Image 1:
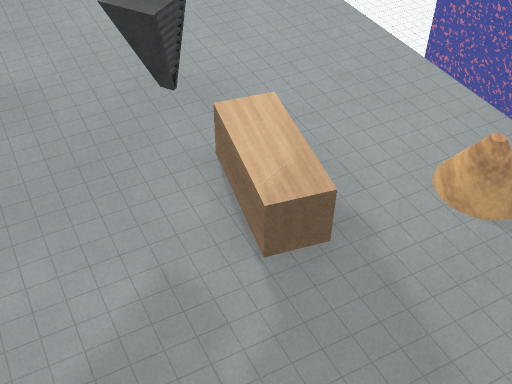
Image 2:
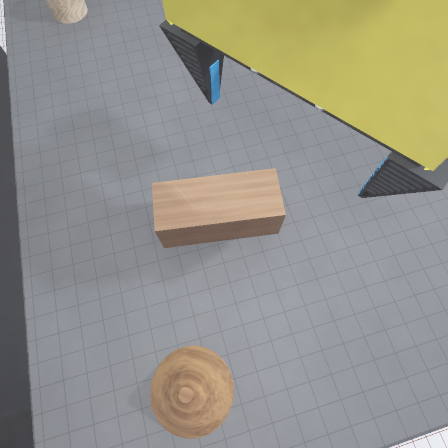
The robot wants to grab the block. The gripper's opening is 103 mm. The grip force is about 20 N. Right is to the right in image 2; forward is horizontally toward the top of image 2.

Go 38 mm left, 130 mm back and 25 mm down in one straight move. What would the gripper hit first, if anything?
Nothing
